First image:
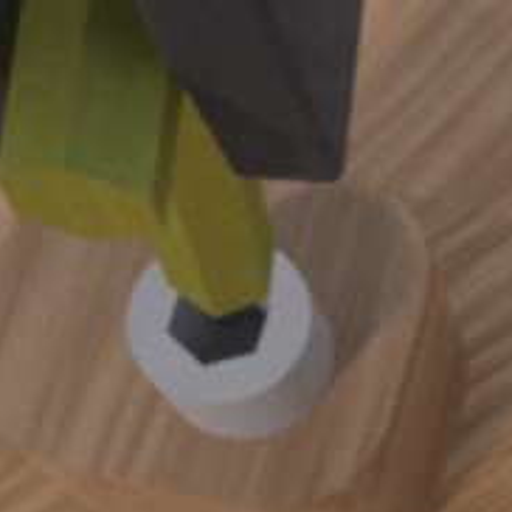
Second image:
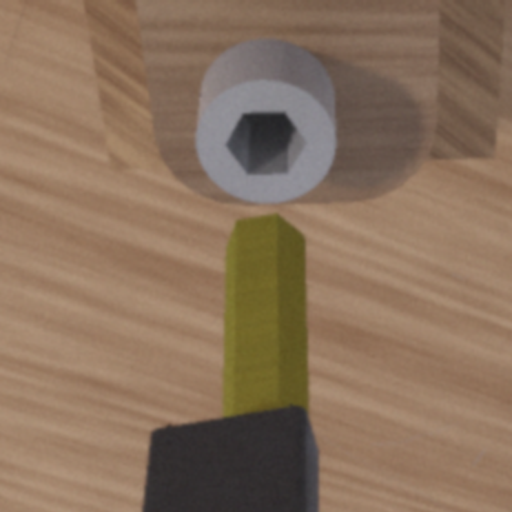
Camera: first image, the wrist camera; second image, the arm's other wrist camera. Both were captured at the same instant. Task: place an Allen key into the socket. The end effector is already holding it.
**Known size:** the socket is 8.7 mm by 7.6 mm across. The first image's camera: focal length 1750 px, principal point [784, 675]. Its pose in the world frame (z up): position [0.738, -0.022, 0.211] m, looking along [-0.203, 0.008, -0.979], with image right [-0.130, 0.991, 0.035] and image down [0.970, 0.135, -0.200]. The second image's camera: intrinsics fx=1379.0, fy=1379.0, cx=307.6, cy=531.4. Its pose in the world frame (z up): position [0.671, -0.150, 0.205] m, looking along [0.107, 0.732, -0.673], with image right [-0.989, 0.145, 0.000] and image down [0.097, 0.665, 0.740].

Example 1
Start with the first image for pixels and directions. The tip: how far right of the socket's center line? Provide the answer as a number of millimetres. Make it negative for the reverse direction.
3.6
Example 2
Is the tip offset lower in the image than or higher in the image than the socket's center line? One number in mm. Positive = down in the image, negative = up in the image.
0.9
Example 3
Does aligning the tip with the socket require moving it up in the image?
Yes
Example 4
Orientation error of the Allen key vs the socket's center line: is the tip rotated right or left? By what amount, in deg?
Left, 8.7 degrees
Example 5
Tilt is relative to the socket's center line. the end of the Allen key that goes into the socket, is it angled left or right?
left
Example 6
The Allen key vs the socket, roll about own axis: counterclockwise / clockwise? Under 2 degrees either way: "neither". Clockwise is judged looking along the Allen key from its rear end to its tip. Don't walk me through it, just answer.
Counterclockwise
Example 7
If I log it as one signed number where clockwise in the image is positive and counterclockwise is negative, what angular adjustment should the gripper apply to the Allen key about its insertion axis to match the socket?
10.3°
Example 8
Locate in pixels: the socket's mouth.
[218, 317]
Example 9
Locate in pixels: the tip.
[222, 267]
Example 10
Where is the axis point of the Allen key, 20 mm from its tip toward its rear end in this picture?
[183, 142]
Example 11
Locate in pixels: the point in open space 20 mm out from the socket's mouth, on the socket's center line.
[138, 203]
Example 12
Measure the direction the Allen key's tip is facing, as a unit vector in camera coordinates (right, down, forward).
[-0.19, 0.17, 0.97]
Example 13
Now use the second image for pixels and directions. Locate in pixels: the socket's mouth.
[265, 143]
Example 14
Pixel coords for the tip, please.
[265, 238]
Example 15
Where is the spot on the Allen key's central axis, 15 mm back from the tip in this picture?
[265, 349]
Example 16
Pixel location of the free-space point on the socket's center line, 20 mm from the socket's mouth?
[261, 258]
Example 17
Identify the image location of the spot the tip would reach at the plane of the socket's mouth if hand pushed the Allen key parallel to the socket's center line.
[267, 174]
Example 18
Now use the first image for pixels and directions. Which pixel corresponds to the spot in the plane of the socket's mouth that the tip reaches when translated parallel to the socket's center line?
[262, 329]
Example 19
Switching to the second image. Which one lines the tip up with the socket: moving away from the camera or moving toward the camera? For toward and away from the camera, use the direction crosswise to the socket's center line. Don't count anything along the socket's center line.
Toward
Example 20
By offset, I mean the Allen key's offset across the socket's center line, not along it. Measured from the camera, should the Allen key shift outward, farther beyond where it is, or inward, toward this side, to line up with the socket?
Inward
